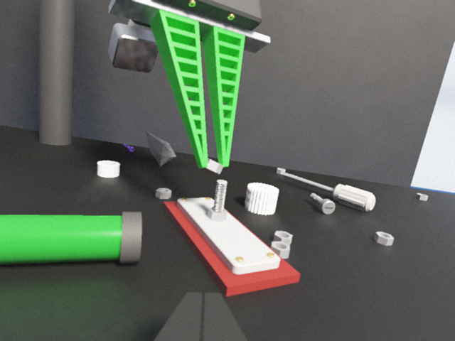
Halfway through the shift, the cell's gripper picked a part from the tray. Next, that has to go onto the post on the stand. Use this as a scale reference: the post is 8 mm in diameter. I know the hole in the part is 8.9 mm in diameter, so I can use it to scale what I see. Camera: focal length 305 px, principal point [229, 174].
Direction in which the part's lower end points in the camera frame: [-0.43, 0.90, 0.04]
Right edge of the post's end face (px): [227, 181]
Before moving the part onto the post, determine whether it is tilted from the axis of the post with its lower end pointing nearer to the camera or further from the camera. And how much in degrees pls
11 deg nearer
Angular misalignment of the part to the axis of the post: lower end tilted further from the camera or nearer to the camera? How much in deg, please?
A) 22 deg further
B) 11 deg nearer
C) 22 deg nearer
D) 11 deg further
B
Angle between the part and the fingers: 32 deg
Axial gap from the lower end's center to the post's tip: 7.1 mm
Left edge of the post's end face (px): [217, 180]
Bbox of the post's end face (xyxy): [217, 179, 227, 182]
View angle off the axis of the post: 74 deg
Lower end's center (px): [210, 169]
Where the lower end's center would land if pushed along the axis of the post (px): [209, 178]
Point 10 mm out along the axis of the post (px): [223, 168]
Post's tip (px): [222, 181]
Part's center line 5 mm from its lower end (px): [213, 163]
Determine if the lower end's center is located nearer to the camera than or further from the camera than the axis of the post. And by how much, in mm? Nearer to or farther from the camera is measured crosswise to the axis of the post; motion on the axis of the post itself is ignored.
Unclear from this view: probably between 2.0 mm nearer and 11.0 mm further. A closer look or another angle would help.
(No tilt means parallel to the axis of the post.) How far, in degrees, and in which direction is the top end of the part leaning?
17° to the right
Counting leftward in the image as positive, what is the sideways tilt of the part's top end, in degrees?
-17°
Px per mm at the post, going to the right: 1.3
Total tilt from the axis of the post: 20 deg
